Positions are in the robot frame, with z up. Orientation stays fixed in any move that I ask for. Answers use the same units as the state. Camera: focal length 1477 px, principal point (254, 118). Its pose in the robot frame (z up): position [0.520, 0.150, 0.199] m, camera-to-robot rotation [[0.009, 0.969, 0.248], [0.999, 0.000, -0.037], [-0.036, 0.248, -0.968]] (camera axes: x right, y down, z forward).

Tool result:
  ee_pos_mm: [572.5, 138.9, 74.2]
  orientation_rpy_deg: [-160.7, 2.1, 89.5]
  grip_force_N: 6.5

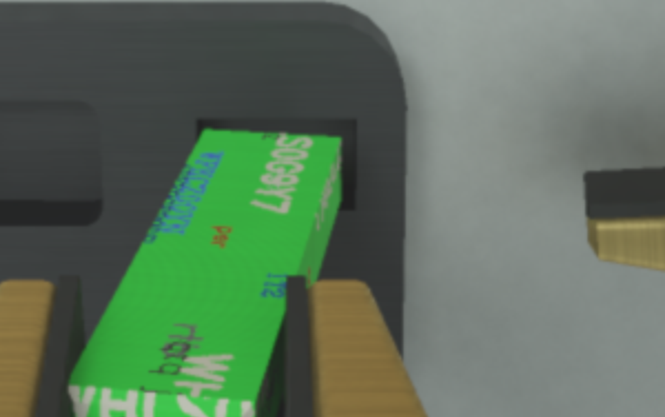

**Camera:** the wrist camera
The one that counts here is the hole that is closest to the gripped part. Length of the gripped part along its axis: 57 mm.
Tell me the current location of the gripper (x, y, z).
[572.5, 138.9, 74.2]
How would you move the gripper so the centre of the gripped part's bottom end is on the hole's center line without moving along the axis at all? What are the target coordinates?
[576.4, 138.9, 74.2]
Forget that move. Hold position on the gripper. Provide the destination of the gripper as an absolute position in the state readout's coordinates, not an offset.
[572.5, 138.9, 74.2]
